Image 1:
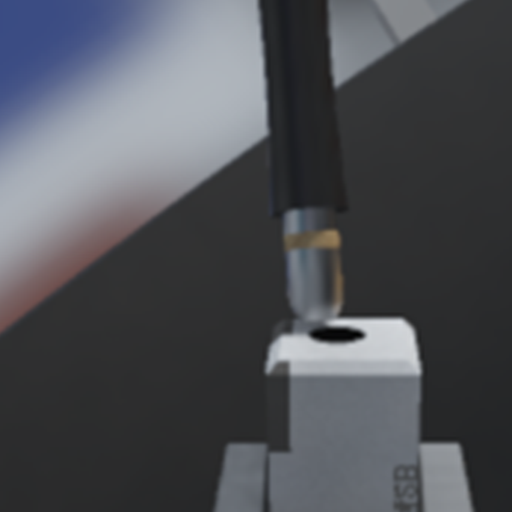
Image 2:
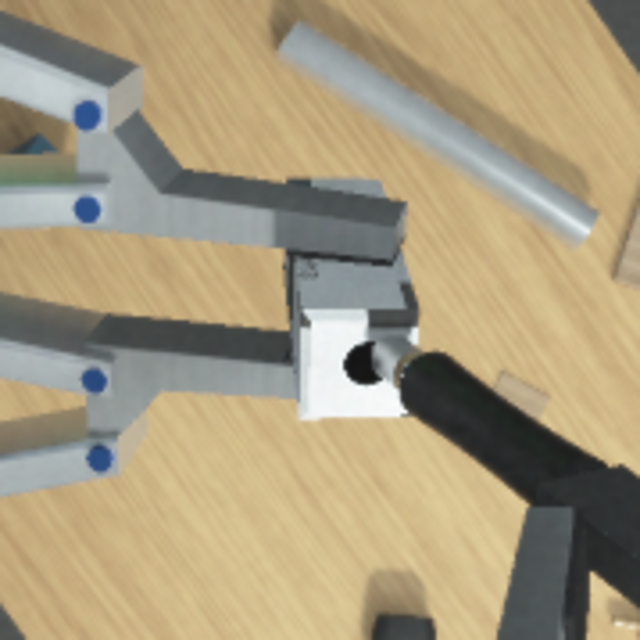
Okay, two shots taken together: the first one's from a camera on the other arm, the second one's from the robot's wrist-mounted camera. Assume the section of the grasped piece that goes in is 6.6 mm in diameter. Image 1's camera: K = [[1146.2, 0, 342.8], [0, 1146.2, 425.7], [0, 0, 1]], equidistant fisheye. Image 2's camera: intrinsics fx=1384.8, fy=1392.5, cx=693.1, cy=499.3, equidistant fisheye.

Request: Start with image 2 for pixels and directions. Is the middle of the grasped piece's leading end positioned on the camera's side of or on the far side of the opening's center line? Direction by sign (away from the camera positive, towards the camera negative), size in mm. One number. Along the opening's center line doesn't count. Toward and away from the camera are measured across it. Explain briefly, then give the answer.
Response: Image 2: tip at (384, 351), opening at (367, 363)
Image 1: tip at (318, 321), opening at (337, 334)
Let g be the gap along the axis, d the offset away from image 2's camera, and s the offset to the right in image 2
s ≈ 2.9 mm
In image 2 it looks -1.2 mm out along the axis: 0.45 g + 0.89 d - 0.01 s = -1.2
In image 1 it looks 1.6 mm out along the axis: 0.94 g + 0.08 d + 0.32 s = 1.6
Solving: g = 0.9 mm, d = -1.8 mm
Answer: -1.8

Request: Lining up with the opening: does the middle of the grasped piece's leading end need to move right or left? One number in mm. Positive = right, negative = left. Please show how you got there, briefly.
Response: Tip at (384, 351), opening at (367, 363)
Gap along the axis ≈ 0.9 mm
Pushed straight in, it lands at (384, 348)
Its miss has a component of 19.6 px right
Scale that way ≈ 6.84 px/mm
Offset = 19.6 / 6.84 = 2.9 mm
Answer: -2.9

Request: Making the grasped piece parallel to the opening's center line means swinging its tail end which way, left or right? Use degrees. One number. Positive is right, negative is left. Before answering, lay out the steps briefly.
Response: Tip at (384, 351)
50 mm back along its center line: (578, 494)
If it were straight, that would be at (433, 544)
The difference has a component of 154.9 px right
At about 8.59 px/mm, that's 154.9 / 8.59 = 18.0 mm
Its tail end leans asin(18.0 / 50) = 21° that way, so its tip points left
Answer: -21
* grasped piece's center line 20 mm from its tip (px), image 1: (305, 162)
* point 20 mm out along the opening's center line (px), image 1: (337, 173)
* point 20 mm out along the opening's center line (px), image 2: (382, 430)
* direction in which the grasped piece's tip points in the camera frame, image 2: [-0.62, -0.41, 0.67]
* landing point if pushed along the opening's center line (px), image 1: (318, 328)
